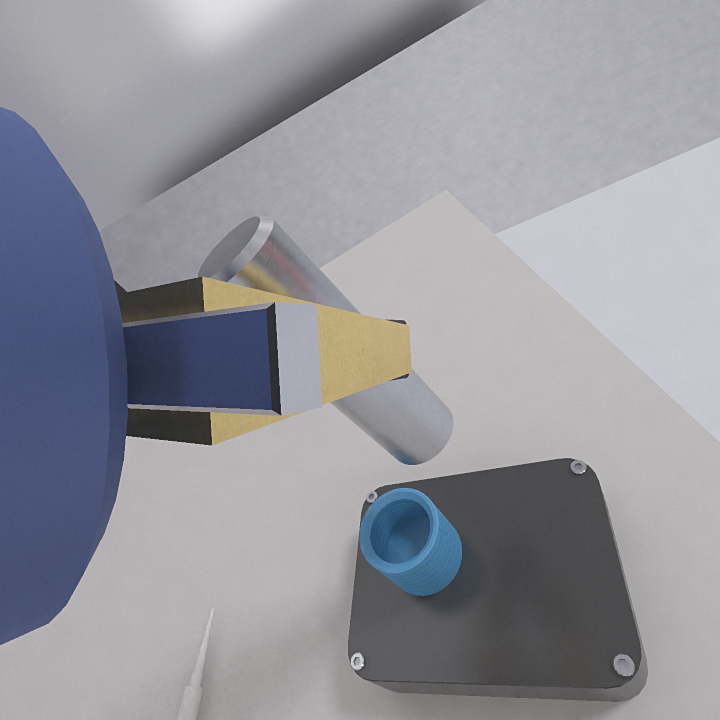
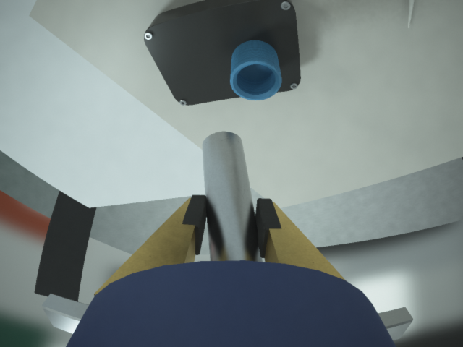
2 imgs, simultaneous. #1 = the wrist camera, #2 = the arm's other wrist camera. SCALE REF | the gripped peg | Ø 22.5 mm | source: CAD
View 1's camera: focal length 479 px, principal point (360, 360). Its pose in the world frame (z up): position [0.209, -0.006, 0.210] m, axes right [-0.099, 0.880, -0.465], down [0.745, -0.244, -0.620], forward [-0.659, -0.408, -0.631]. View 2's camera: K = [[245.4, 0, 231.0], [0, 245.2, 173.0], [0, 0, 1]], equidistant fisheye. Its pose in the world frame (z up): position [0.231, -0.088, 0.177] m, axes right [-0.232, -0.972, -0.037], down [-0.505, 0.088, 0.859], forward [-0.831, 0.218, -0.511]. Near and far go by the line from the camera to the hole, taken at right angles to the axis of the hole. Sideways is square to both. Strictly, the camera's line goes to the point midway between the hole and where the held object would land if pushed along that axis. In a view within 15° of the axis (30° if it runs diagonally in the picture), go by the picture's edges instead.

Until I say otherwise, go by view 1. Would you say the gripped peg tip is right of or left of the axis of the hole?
right
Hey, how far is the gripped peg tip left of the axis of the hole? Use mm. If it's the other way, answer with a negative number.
-26.6
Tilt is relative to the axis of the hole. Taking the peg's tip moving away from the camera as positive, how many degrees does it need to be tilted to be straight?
6°
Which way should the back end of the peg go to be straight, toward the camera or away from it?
Toward the camera, by 6°.
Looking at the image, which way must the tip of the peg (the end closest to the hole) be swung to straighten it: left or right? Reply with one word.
left
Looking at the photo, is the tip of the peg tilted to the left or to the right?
To the right.
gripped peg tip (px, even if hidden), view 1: (424, 435)
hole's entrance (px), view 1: (397, 527)
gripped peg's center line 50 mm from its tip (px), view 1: (321, 336)
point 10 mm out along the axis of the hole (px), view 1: (384, 515)
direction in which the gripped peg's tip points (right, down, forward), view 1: [0.59, 0.58, 0.56]
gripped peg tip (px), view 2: (221, 142)
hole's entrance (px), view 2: (256, 82)
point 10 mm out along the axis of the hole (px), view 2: (256, 93)
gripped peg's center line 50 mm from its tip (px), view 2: (232, 227)
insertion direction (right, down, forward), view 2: [0.04, -0.86, 0.51]
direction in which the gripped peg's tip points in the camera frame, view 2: [-0.11, -0.84, 0.53]
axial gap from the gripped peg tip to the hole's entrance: 30.6 mm
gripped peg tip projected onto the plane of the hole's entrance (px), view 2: (224, 104)
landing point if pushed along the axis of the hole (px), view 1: (457, 480)
